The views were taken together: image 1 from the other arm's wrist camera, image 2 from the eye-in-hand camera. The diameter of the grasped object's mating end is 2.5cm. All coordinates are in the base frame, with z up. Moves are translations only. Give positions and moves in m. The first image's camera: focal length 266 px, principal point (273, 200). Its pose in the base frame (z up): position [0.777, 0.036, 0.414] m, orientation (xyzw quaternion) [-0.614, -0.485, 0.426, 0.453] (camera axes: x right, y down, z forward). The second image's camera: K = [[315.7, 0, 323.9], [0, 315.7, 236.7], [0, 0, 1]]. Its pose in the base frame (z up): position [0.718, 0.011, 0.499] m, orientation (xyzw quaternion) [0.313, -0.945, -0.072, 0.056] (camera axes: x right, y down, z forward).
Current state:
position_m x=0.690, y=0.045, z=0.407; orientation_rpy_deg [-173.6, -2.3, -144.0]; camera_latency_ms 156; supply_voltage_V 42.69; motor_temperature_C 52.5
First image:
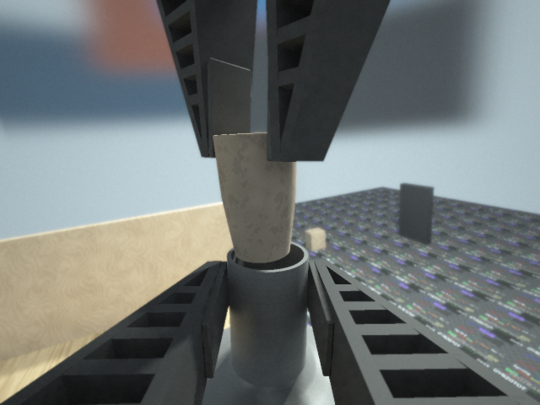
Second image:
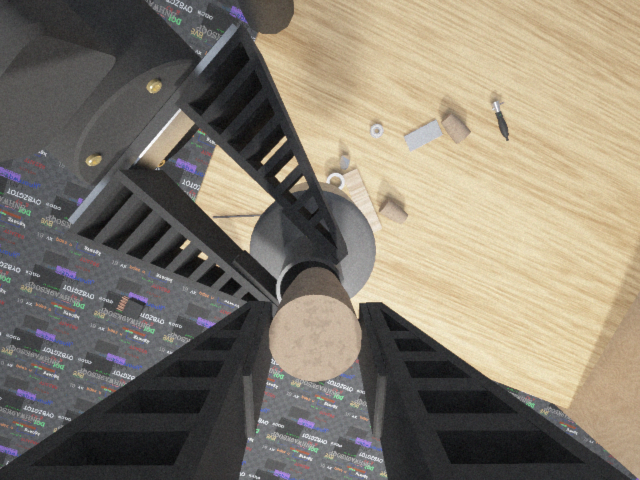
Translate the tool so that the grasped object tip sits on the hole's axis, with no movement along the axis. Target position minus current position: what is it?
x=0.002, y=0.002, z=0.000
